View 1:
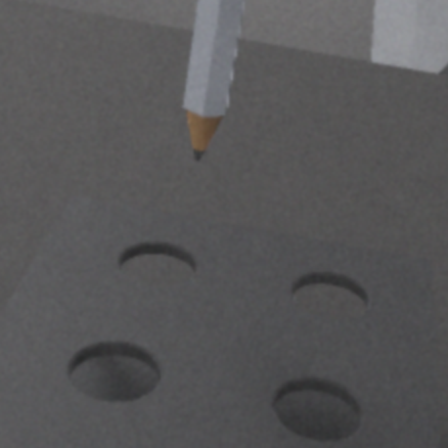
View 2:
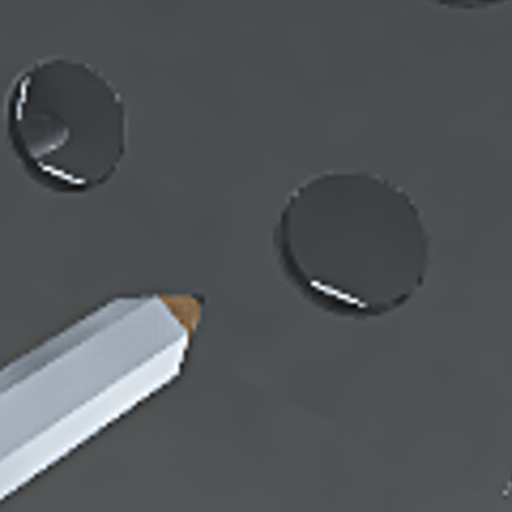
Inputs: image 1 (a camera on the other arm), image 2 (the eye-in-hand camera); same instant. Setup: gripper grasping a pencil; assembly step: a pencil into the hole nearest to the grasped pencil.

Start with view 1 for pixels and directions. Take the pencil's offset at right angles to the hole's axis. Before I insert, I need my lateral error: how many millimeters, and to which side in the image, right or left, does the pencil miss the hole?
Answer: 5.5 mm, right

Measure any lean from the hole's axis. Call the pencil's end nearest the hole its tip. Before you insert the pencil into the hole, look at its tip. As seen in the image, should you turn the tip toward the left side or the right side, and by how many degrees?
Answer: The right side, 2.6 degrees

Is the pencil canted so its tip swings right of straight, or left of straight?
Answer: Left
